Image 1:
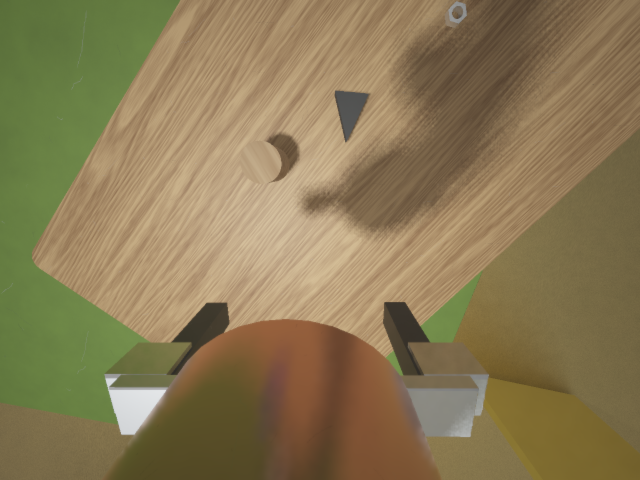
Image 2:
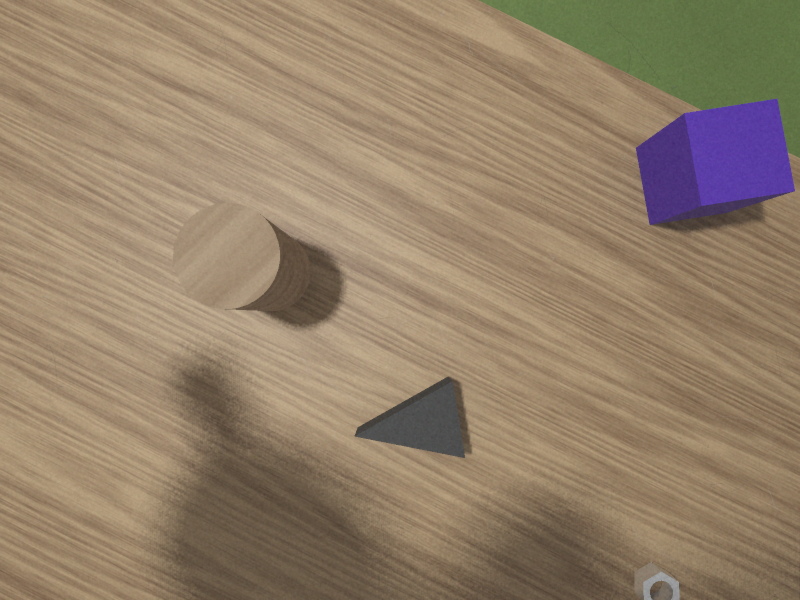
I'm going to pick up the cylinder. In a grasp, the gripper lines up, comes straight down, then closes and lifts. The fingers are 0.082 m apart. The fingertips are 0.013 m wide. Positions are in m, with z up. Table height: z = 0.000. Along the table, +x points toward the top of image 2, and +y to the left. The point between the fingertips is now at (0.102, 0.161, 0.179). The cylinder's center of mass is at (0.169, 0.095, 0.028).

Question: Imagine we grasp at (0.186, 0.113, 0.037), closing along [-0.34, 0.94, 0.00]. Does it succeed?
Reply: No
